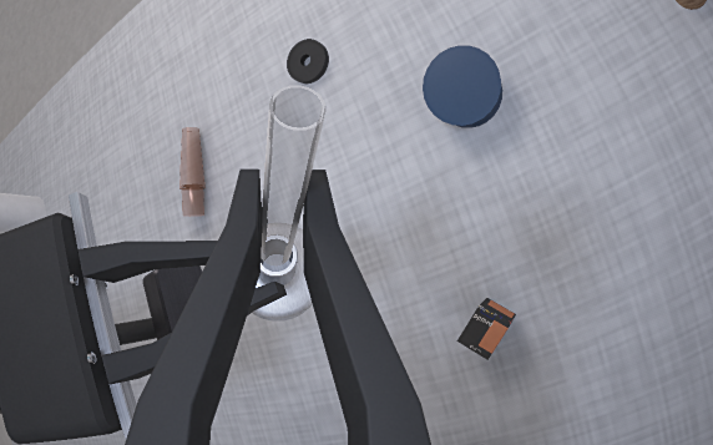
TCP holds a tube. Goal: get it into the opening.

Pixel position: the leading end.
(275, 250)

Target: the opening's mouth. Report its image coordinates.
(276, 255)

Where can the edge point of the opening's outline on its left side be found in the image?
(259, 255)

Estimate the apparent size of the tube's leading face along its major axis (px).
32 px

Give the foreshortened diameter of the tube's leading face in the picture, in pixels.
30 px

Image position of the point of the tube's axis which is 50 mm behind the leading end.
(288, 168)

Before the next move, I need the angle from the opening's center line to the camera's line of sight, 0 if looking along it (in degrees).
10.4°

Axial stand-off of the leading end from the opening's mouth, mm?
Unclear from nearly end-on: probably 25 to 43 mm. A look from the side would help.

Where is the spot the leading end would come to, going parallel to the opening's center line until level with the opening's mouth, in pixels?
(276, 265)

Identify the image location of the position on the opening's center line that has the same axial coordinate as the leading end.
(274, 239)

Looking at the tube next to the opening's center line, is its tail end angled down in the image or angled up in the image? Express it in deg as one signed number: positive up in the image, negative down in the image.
8.9

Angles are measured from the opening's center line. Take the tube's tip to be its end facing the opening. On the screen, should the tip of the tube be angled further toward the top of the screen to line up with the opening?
Yes

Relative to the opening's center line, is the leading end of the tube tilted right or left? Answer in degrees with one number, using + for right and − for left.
-4.0

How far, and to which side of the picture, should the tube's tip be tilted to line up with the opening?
4.0° to the right

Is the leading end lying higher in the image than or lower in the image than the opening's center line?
lower
